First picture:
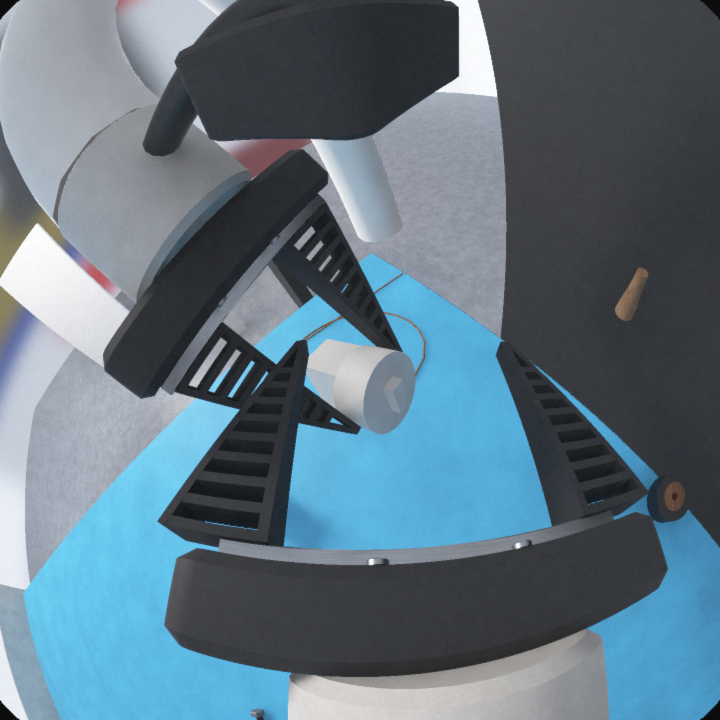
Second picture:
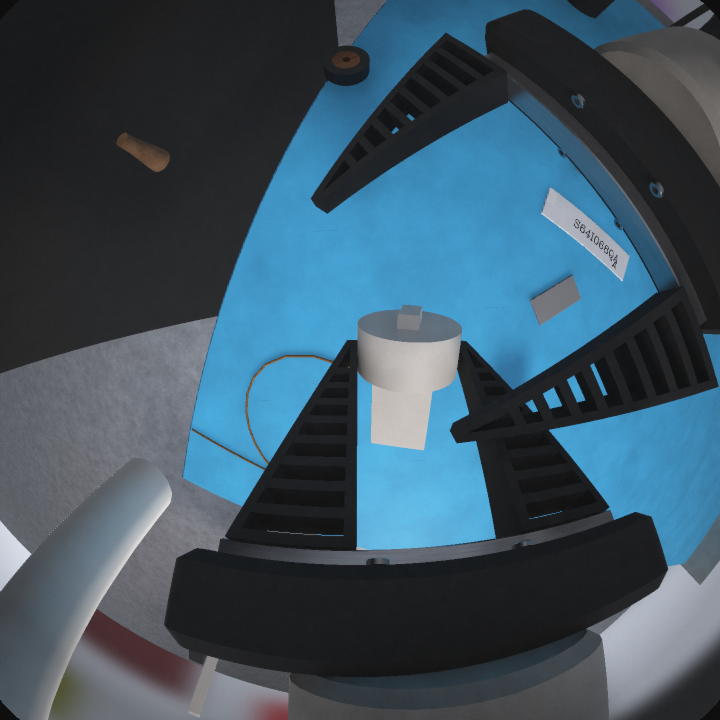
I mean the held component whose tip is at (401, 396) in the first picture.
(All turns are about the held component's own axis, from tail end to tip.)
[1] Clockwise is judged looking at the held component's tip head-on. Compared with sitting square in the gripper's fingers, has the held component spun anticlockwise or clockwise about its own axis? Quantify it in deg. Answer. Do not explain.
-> clockwise, 14°
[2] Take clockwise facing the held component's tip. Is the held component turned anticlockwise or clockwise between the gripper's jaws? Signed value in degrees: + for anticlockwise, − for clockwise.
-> -14
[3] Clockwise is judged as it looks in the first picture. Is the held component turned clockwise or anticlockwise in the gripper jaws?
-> clockwise
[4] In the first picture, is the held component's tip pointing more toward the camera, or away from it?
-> toward
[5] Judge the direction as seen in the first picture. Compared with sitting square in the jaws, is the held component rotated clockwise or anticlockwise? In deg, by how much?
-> clockwise, 14°
